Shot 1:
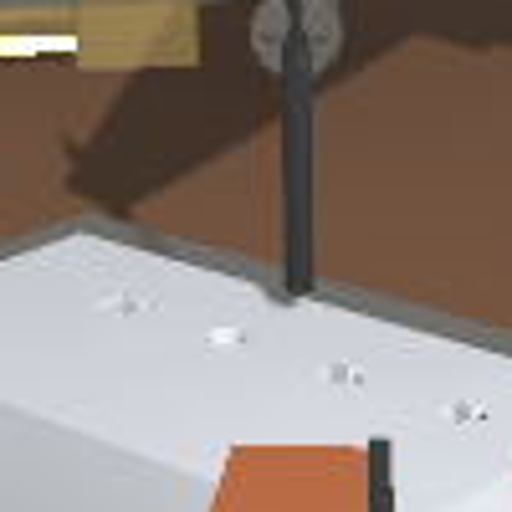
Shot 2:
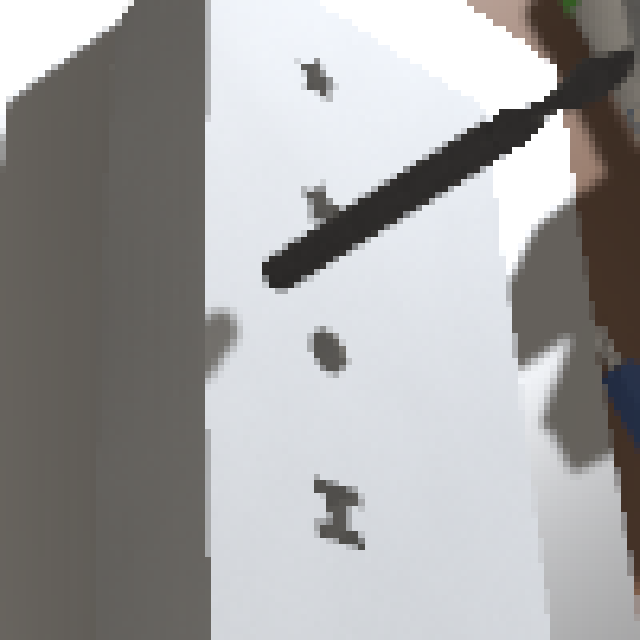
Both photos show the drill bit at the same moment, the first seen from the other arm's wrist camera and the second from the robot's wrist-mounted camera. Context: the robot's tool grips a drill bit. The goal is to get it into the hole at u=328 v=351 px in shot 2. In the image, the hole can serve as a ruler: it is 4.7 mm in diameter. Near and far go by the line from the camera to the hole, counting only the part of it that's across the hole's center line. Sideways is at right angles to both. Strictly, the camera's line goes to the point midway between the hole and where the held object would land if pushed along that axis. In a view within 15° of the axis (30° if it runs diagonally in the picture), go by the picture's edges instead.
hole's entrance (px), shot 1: (227, 337)
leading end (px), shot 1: (299, 290)
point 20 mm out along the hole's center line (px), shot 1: (223, 178)
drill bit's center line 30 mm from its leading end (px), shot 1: (295, 52)
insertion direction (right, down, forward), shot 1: [-0.01, 0.94, 0.33]
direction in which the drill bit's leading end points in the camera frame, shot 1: [0.00, 0.94, 0.33]
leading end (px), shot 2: (273, 276)
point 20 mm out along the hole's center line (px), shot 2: (477, 264)
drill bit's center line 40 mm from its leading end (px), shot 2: (605, 71)
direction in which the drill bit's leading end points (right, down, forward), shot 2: [-0.79, 0.36, 0.49]
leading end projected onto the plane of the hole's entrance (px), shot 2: (249, 292)
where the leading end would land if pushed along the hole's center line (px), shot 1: (299, 318)
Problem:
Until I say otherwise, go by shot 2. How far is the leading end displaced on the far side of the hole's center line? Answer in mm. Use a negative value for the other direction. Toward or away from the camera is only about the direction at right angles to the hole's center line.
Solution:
-5.9
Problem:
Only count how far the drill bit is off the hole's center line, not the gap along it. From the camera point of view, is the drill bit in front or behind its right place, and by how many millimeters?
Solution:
In front, 5.9 mm
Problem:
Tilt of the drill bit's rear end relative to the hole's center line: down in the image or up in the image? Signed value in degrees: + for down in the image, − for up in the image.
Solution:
0
